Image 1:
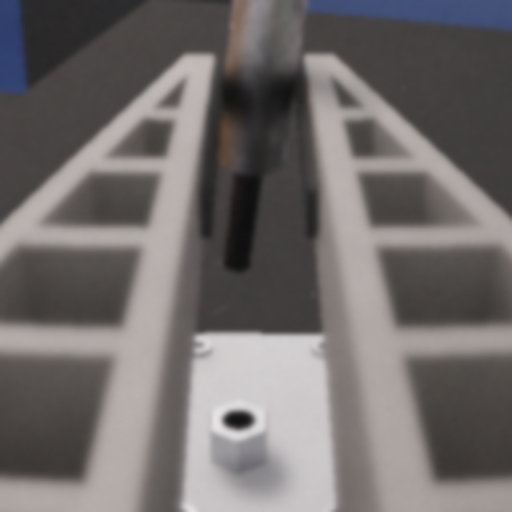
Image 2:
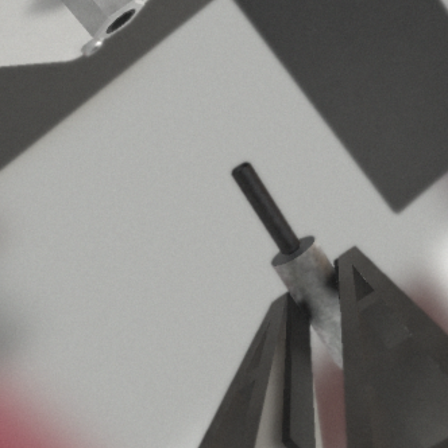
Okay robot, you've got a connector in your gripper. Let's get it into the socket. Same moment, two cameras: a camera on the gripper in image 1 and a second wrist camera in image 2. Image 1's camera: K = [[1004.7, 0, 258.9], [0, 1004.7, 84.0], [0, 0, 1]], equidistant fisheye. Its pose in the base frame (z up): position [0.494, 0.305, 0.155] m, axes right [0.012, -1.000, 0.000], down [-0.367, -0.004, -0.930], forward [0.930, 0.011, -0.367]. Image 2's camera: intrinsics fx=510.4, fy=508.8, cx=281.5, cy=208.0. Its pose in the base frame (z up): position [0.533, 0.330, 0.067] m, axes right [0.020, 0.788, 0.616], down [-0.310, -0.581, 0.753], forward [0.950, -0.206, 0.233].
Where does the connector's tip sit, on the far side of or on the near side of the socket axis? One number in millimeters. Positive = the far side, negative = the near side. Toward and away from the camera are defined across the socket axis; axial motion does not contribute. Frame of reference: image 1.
-0.9
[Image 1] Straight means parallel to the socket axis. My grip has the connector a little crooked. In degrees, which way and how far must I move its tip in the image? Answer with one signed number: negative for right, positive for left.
-7°
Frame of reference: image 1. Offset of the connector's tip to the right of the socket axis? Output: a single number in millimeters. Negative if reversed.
0.0
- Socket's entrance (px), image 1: (238, 420)
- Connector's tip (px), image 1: (236, 268)
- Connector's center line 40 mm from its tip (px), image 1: (269, 5)
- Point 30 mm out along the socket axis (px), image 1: (236, 262)
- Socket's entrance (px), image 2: (120, 21)
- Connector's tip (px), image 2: (238, 165)
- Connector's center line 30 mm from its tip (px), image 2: (326, 303)
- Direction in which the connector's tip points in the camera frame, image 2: [-0.52, -0.83, -0.22]
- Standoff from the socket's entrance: 29.6 mm
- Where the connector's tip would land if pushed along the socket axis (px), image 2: (119, 20)
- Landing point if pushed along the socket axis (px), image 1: (238, 423)
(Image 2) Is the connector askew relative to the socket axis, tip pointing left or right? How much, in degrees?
Right, 7 degrees
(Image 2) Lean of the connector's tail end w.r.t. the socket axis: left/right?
Left
